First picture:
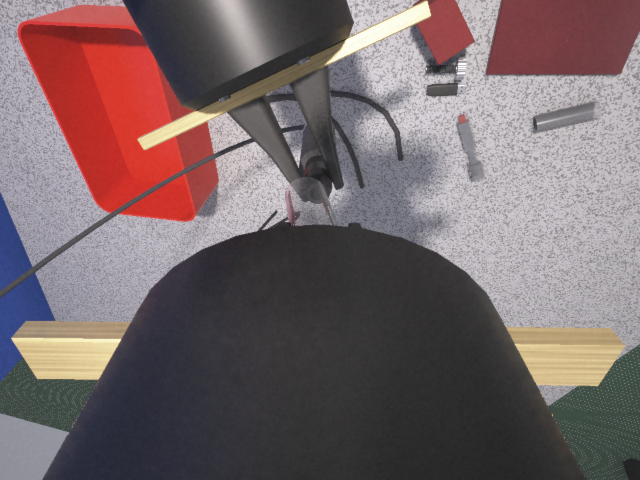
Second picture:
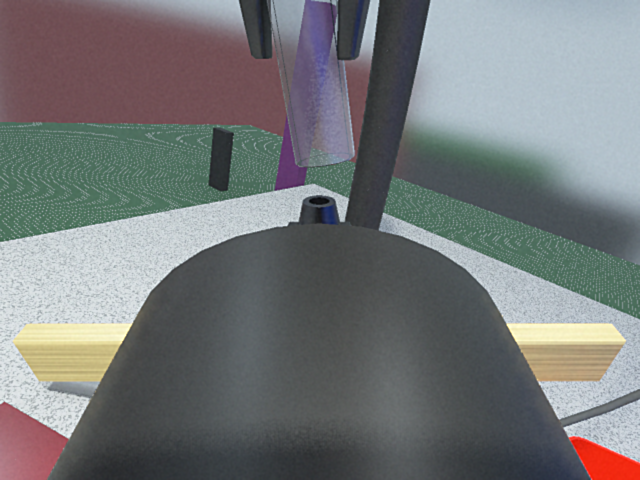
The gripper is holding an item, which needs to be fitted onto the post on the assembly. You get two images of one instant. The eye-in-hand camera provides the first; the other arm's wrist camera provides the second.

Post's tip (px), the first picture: [317, 193]
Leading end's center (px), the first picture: [305, 195]
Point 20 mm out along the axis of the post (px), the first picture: [317, 216]
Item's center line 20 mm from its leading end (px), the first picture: [312, 220]
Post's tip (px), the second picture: [319, 200]
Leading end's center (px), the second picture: [325, 159]
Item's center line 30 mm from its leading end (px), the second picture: [307, 40]
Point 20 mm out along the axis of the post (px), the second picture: [319, 137]
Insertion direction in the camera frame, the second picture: [0.00, 0.89, 0.46]
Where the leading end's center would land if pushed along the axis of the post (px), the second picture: [324, 211]
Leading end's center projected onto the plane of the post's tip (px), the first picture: [306, 179]
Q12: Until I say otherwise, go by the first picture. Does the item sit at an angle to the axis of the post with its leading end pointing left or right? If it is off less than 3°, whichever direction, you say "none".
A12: Left
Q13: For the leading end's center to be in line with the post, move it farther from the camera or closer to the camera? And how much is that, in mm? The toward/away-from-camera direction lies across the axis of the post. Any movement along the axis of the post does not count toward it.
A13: Farther, 6.8 mm
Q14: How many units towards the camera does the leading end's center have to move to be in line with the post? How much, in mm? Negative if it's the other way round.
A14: -6.8
